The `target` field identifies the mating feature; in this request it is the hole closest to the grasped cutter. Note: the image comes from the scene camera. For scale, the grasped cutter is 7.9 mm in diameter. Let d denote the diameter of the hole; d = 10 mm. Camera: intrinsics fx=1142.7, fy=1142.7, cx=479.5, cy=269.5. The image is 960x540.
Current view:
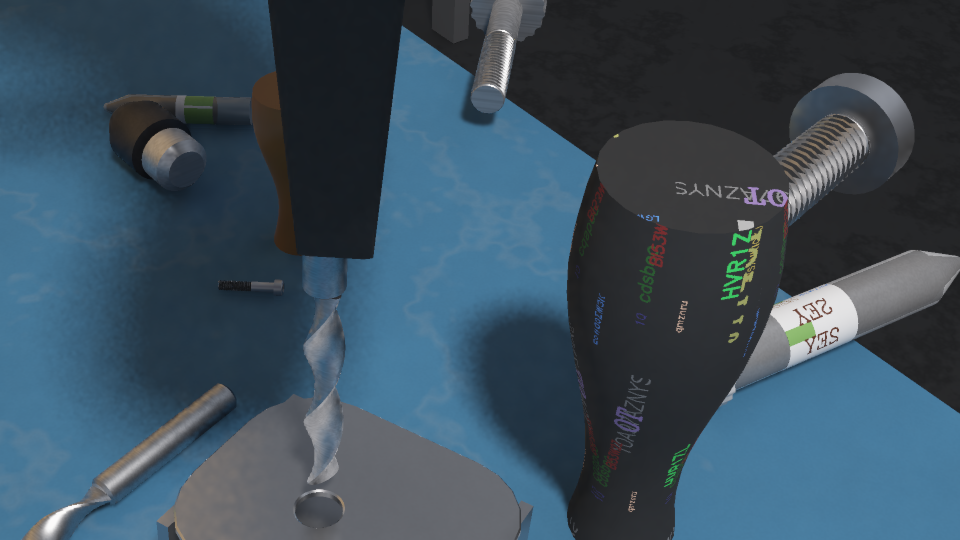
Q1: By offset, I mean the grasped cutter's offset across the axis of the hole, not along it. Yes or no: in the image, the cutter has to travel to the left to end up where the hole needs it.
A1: Yes
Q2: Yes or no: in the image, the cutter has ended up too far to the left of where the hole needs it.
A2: No
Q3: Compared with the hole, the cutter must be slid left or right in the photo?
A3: Left
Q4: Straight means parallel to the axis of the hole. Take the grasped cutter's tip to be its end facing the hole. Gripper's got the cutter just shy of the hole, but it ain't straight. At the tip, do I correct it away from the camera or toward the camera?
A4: Toward
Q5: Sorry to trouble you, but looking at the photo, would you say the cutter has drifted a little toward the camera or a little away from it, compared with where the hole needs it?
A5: away
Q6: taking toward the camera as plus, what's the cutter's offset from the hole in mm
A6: -2 mm
